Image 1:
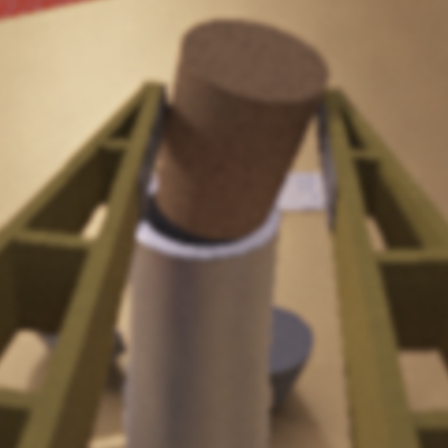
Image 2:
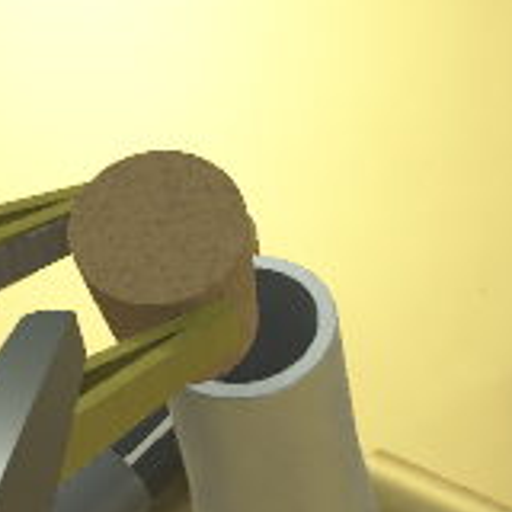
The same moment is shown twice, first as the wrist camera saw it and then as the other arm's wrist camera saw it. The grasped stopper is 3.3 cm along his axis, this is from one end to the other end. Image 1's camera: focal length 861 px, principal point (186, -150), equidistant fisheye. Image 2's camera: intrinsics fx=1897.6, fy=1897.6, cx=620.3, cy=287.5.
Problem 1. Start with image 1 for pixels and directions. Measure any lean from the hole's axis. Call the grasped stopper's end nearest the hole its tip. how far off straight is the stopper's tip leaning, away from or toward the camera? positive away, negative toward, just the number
+6°
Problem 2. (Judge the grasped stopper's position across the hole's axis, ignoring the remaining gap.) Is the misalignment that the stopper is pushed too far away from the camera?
No
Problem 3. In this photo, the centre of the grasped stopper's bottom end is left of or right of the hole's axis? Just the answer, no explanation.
Right
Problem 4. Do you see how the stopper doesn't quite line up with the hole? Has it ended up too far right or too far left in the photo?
It's ended up too far right.
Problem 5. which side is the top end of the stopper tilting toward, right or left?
right
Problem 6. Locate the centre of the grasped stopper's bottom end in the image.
(213, 198)
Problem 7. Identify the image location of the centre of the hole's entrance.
(204, 211)
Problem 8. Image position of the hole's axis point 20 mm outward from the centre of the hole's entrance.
(206, 130)
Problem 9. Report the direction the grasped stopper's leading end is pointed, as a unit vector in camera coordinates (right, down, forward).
[-0.21, 0.93, 0.29]
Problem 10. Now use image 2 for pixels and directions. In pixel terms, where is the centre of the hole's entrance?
(244, 324)
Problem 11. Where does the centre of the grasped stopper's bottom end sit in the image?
(187, 322)
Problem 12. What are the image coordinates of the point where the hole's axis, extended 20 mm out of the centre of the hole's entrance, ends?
(227, 249)
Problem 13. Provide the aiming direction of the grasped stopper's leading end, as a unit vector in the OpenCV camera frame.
[-0.07, 0.46, 0.89]
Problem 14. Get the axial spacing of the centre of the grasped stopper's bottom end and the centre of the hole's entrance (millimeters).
10.6
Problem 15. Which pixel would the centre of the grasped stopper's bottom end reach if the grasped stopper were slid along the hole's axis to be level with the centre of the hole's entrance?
(197, 361)
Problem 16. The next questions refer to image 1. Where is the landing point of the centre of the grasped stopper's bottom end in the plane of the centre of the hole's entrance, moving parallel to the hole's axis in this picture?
(211, 241)
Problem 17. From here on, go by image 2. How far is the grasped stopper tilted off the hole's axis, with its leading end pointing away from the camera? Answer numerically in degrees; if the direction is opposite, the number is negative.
13
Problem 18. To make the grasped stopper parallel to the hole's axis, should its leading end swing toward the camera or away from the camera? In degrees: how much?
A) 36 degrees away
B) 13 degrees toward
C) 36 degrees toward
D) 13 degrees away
B
